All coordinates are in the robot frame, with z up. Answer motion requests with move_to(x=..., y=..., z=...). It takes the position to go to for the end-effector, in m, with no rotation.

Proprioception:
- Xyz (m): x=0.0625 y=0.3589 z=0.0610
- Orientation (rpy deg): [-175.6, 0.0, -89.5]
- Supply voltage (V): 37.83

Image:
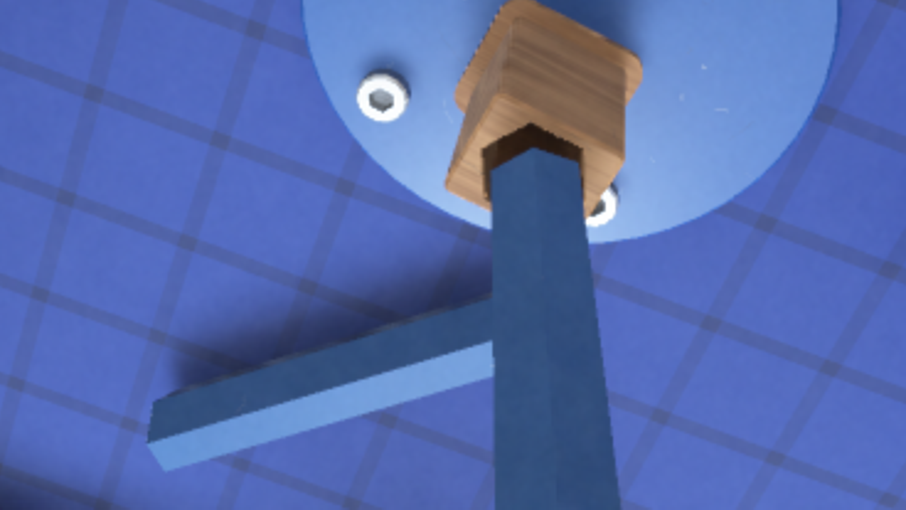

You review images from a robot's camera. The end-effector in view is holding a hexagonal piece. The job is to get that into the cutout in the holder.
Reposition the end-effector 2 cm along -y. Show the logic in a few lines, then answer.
Now at x=0.0625 y=0.3589 z=0.0610
Move by x=0.0000 y=-0.0200 z=0.0000
x: 0.0625 + 0.0000 = 0.0625
y: 0.3589 - 0.0200 = 0.3389
z: 0.0610 + 0.0000 = 0.0610
=> move_to(x=0.0625, y=0.3389, z=0.0610)

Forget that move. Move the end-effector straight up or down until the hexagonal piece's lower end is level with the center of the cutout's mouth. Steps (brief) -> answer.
Now at x=0.0625 y=0.3589 z=0.0610
Move by x=0.0000 y=0.0000 z=-0.0011
x: 0.0625 + 0.0000 = 0.0625
y: 0.3589 + 0.0000 = 0.3589
z: 0.0610 - 0.0011 = 0.0599
=> move_to(x=0.0625, y=0.3589, z=0.0599)

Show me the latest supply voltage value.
37.83 V
